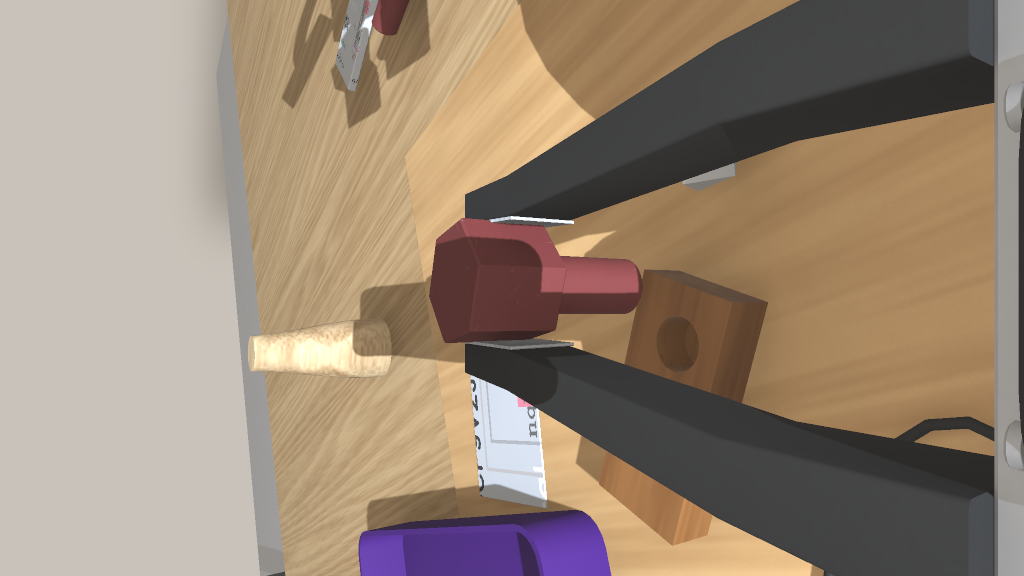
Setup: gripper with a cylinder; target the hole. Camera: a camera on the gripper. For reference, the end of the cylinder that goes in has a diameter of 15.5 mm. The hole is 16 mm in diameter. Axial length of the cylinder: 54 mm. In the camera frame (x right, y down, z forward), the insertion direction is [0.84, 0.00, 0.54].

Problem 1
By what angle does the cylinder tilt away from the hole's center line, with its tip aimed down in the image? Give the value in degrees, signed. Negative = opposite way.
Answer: 1.1
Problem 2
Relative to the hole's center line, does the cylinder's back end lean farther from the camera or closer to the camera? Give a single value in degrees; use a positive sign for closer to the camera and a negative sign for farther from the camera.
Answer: -4.2
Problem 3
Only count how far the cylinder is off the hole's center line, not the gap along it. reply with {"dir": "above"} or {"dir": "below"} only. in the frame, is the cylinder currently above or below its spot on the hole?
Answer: {"dir": "above"}
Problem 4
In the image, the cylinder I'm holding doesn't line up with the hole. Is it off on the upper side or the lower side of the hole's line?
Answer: upper
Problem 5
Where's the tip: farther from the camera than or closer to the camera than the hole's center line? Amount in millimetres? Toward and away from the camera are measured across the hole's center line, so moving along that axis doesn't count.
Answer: Farther, 7 mm
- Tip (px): (626, 286)
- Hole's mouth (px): (676, 344)
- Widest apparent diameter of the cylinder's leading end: 47 px
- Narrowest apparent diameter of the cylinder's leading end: 30 px
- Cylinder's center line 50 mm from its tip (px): (466, 282)
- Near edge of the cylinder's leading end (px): (642, 285)
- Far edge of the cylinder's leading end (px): (612, 287)
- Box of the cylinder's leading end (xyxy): [612, 263, 642, 310]
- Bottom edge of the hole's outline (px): (677, 372)
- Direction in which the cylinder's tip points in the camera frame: [0.88, 0.02, 0.48]
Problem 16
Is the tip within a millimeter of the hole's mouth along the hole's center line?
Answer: No
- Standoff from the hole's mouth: 12 mm
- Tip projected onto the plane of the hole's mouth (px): (657, 286)
